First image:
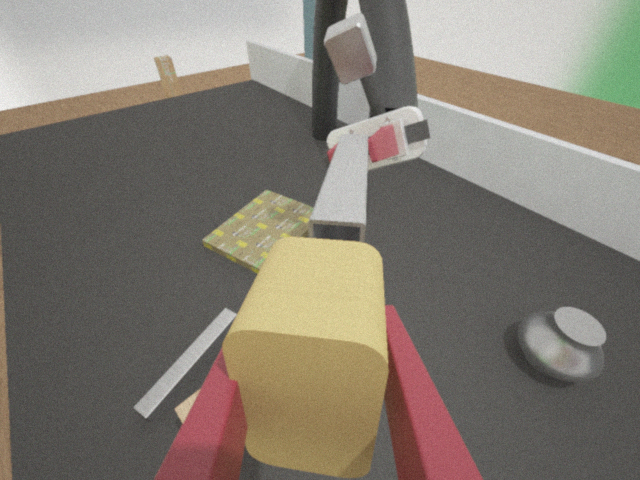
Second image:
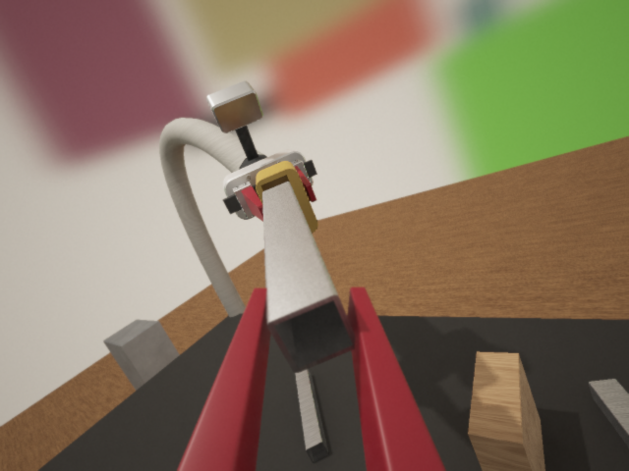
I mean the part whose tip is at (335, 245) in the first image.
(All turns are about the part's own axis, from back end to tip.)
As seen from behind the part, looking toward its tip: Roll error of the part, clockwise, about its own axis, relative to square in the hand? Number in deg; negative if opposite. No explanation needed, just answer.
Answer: -20.7
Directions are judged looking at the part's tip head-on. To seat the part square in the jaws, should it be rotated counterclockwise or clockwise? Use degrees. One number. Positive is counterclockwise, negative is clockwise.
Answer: +20.7
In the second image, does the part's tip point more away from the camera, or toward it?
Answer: away
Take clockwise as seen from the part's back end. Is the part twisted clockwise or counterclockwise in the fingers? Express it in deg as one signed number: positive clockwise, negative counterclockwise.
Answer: -20.7
